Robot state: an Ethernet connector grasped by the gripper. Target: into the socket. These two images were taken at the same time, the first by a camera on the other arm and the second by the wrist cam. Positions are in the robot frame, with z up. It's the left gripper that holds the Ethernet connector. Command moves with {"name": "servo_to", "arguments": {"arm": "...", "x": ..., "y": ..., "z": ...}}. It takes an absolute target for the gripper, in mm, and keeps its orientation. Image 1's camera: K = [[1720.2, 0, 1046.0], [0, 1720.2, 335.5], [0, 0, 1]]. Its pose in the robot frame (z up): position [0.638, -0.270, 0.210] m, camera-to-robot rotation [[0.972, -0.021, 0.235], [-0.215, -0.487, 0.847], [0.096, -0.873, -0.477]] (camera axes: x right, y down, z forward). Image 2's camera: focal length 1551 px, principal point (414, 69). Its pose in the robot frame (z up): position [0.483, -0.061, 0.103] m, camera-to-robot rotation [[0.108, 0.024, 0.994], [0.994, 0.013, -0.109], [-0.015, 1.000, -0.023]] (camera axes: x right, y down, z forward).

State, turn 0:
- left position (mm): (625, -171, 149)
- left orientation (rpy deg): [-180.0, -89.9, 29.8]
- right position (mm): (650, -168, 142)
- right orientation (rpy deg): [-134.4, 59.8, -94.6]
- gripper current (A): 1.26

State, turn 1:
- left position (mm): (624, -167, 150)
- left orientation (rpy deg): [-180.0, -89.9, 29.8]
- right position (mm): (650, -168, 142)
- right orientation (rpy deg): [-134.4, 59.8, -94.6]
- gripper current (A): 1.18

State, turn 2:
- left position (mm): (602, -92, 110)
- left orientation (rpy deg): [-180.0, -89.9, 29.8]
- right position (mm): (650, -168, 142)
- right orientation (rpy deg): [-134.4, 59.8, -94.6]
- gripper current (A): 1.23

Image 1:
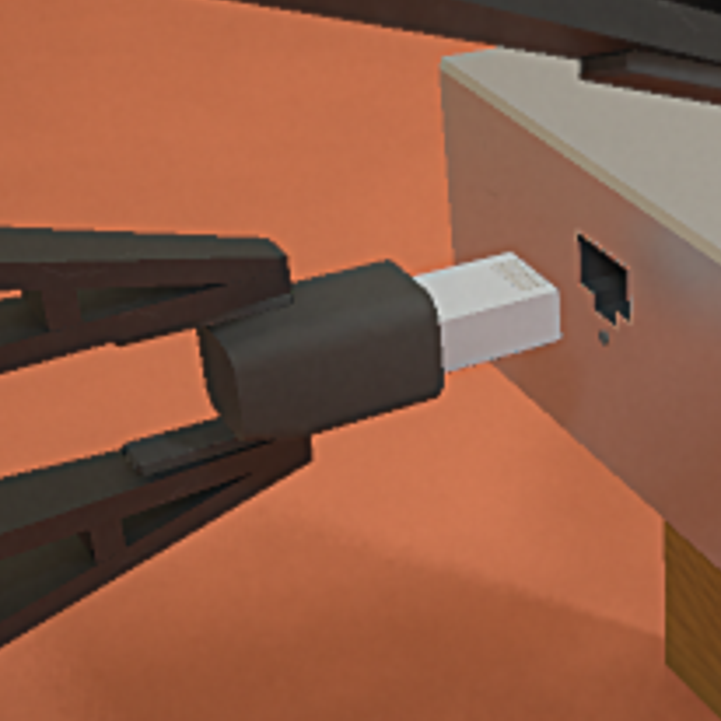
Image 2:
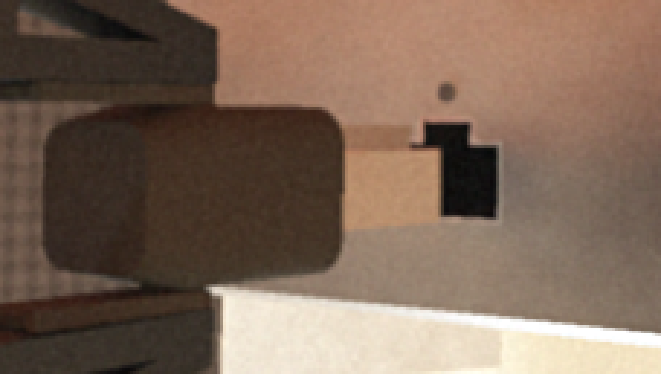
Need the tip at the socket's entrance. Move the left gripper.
{"name": "servo_to", "arguments": {"arm": "left", "x": 610, "y": -87, "z": 110}}
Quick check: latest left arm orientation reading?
[-180.0, -89.9, 29.8]
